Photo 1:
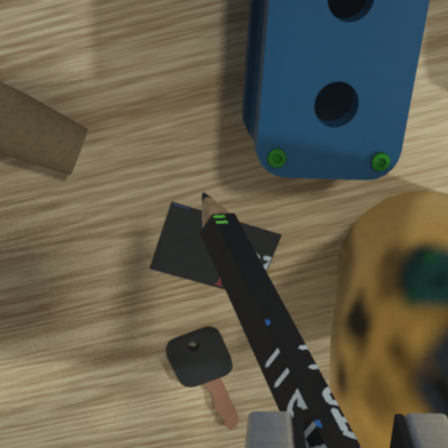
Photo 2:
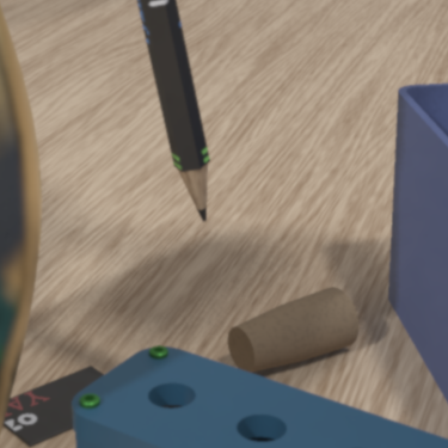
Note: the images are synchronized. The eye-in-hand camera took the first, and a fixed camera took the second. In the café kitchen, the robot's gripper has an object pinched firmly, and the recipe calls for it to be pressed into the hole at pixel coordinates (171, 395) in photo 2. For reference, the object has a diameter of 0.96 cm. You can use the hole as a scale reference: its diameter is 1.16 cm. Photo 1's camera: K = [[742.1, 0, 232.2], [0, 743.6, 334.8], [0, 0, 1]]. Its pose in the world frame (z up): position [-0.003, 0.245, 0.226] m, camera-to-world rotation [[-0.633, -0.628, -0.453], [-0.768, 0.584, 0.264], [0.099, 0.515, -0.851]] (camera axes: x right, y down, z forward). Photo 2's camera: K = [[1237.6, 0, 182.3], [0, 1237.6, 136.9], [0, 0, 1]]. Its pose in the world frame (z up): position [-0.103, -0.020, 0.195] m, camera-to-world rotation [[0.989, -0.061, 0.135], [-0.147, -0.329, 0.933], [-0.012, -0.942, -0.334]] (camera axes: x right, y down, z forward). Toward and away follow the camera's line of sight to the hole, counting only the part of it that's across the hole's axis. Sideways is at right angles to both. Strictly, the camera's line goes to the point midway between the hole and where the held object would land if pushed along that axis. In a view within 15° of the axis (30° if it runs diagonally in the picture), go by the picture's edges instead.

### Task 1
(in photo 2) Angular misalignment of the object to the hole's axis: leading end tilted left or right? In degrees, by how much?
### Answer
Right, 11°

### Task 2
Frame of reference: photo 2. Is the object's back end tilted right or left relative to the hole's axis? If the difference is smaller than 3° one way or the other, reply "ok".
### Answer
Left

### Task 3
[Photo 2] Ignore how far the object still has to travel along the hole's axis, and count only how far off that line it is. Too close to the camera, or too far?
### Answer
Too far.

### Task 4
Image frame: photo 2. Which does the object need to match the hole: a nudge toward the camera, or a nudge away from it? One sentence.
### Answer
It needs a nudge toward the camera.

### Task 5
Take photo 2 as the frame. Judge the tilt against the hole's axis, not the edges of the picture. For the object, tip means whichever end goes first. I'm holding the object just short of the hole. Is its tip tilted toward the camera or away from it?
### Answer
Away from the camera.

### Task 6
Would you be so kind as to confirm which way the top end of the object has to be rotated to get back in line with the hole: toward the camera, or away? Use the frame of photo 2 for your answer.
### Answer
Away

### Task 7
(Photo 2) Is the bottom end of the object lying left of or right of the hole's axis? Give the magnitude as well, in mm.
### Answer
Right, 8.8 mm

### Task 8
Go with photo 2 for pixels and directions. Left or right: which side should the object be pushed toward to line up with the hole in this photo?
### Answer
left

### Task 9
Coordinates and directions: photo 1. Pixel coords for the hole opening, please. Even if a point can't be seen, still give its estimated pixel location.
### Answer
(336, 104)

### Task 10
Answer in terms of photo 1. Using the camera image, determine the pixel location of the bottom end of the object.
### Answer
(203, 194)

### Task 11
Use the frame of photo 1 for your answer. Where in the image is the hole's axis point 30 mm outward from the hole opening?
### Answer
(366, 138)

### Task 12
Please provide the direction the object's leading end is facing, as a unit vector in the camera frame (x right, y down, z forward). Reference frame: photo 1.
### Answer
[-0.25, -0.60, 0.76]

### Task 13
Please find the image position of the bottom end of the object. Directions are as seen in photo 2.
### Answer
(204, 220)

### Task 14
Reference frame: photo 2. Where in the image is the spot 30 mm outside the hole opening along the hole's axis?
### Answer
(169, 283)

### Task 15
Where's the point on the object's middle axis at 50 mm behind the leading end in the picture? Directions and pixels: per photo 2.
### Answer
(166, 44)

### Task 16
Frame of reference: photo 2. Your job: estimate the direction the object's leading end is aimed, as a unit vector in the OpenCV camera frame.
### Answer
[0.20, 0.90, 0.40]

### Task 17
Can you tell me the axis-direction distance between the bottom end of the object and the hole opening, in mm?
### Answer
29.8 mm

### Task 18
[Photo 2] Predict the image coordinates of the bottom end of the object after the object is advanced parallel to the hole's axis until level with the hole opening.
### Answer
(205, 322)

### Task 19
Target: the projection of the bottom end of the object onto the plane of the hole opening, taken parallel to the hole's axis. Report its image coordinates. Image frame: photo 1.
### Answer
(196, 153)
